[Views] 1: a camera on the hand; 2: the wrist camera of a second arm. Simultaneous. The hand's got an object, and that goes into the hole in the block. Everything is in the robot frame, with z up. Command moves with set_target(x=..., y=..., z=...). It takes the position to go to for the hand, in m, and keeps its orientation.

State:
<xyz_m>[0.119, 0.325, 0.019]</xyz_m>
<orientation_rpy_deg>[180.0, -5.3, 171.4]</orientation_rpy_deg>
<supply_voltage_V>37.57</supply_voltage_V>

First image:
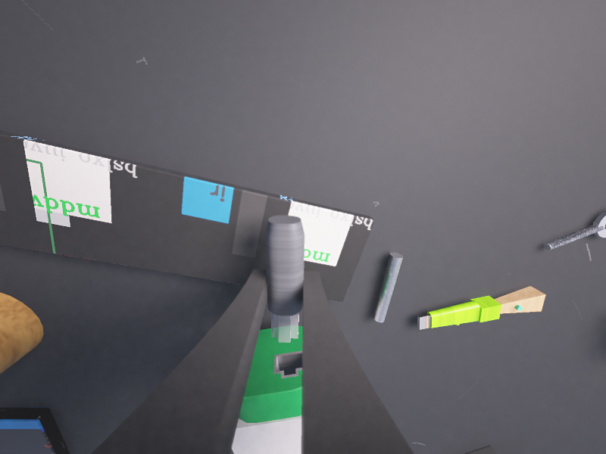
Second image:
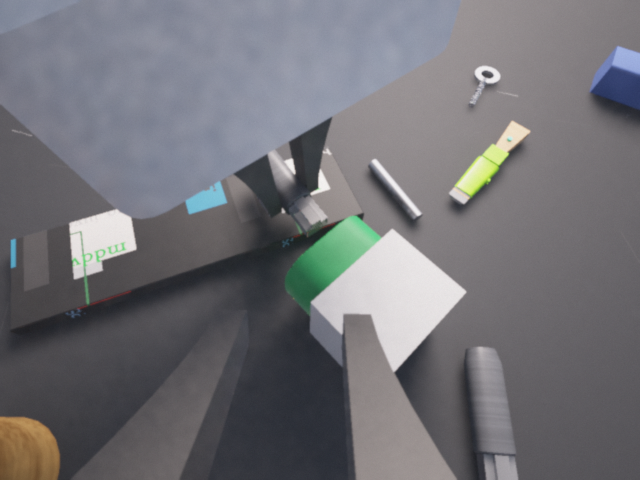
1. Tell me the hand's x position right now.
0.119
